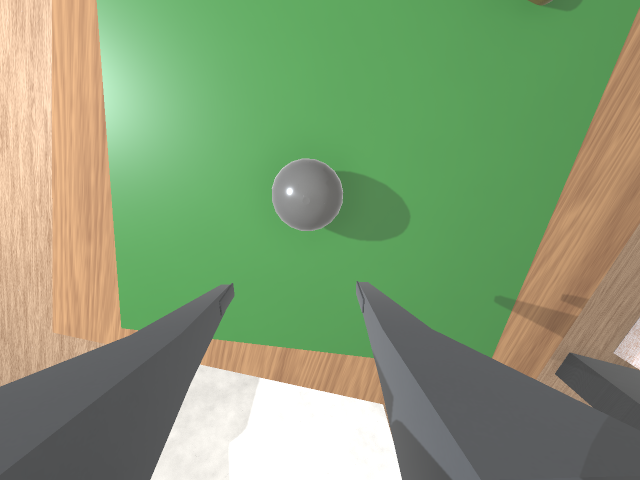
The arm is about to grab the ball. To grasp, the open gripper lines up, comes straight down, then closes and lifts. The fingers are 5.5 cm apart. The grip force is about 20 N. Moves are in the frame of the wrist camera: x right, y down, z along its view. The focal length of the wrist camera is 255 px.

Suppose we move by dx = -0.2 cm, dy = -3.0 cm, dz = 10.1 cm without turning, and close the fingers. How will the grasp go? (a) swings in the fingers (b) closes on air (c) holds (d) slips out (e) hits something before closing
d
